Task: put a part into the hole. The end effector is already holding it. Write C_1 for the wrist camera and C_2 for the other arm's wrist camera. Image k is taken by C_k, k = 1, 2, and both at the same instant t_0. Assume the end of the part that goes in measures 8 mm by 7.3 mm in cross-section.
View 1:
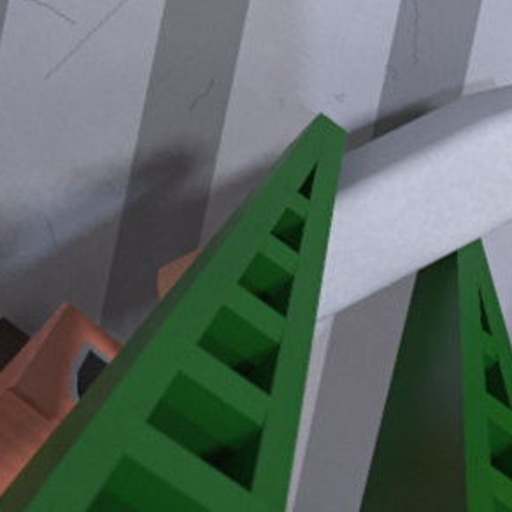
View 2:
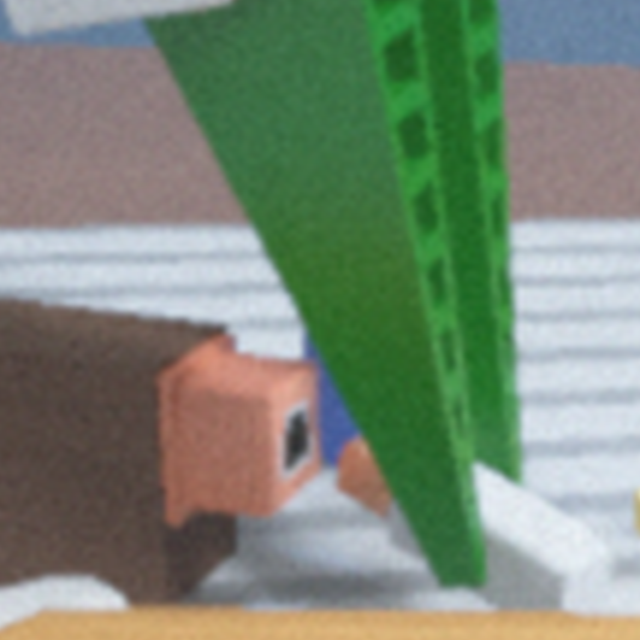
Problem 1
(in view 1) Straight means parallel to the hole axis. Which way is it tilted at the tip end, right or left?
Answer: left
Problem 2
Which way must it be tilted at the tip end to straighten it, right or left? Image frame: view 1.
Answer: right
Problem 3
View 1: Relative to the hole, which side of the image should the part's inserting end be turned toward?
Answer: Right
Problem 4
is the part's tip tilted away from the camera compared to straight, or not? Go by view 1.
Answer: no
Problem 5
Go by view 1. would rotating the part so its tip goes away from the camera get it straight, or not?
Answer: yes
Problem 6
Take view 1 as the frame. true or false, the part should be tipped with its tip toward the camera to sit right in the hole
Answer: false
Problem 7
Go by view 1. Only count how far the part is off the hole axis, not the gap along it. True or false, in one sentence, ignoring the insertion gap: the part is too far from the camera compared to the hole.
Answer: True, it is too far from the camera.
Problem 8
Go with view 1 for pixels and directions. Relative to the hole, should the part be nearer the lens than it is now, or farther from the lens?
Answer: Nearer
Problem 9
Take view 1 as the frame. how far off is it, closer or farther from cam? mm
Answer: farther, 2.0 mm
